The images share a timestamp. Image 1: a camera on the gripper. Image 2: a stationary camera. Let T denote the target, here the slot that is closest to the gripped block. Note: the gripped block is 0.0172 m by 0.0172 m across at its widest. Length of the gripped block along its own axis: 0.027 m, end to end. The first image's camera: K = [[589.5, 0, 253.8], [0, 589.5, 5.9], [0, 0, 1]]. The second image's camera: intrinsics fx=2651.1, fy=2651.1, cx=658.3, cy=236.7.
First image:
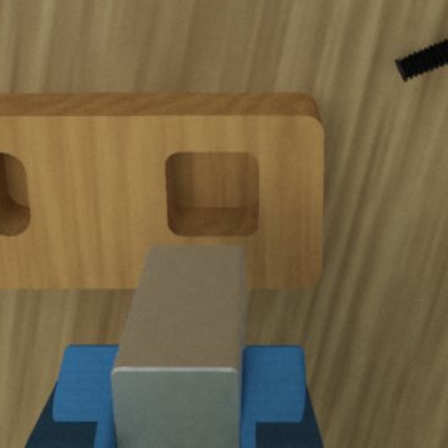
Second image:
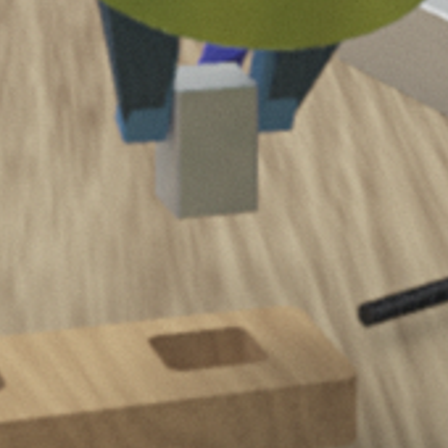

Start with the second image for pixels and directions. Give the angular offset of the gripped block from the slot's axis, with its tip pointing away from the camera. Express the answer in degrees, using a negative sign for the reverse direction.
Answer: 0

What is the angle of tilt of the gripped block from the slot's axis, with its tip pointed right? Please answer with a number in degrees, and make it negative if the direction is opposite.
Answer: 0

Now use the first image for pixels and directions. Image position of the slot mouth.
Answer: (212, 195)

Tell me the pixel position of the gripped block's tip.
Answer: (198, 286)

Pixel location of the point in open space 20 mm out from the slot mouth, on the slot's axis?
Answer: (204, 247)

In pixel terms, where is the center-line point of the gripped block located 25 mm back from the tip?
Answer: (179, 410)

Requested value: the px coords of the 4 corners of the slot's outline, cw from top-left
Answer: (164, 152), (258, 152), (259, 236), (168, 236)

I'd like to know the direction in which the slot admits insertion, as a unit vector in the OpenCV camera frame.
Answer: [0.01, -0.21, 0.98]

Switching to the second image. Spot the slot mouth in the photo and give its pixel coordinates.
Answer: (207, 348)

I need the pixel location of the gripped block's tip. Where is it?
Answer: (206, 203)

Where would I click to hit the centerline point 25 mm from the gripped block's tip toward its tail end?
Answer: (206, 85)

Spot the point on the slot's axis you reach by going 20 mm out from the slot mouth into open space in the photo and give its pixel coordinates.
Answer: (207, 257)

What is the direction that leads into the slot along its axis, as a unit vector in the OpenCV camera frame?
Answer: [-0.05, 0.94, 0.33]

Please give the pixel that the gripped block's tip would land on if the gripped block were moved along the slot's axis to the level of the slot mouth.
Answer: (207, 348)

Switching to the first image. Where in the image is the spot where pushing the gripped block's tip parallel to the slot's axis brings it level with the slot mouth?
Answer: (212, 194)

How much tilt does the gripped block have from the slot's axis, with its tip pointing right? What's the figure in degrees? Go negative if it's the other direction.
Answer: 0

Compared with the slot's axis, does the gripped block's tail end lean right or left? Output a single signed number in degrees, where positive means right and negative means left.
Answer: 0
